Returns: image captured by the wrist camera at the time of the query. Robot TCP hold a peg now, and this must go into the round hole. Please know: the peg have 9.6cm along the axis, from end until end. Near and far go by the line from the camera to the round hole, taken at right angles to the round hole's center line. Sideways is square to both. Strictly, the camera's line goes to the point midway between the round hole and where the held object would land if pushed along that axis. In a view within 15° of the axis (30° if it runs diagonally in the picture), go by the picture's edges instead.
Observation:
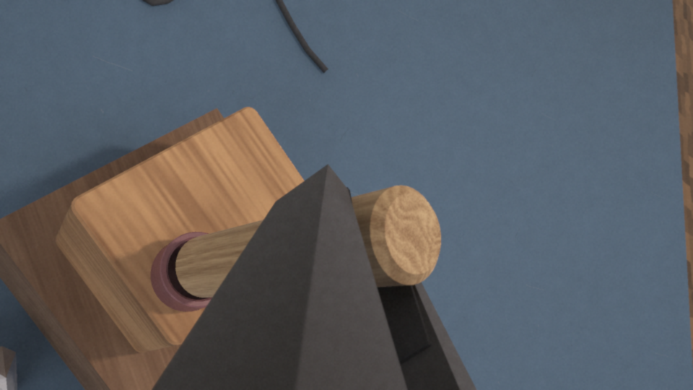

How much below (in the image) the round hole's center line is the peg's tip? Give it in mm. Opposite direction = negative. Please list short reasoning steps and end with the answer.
Tip at (202, 266), round hole at (199, 268)
Gap along the axis ≈ 3.4 mm
Pushed straight in, it lands at (199, 268)
Its miss has a component of 0.0 px up in the image
Scale that way ≈ 2.96 px/mm
Offset = 0.0 / 2.96 = 0.0 mm
=> 0.0
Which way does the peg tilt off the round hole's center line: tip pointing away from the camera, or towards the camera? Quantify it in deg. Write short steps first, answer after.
Tip at (202, 266)
50 mm back along its center line: (285, 253)
If it were straight, that would be at (263, 232)
The difference has a component of 10.6 px away from the camera
At about 3.42 px/mm, that's 10.6 / 3.42 = 3.1 mm
Its back end leans asin(3.1 / 50) = 4° that way, so its tip points towards the camera
=> towards, 4 deg
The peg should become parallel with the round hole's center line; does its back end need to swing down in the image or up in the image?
up
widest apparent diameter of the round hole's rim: 61 px
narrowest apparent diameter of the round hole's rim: 59 px
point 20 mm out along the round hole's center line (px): (219, 257)
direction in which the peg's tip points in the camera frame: [-0.64, 0.17, 0.75]
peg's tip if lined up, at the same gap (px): (202, 266)
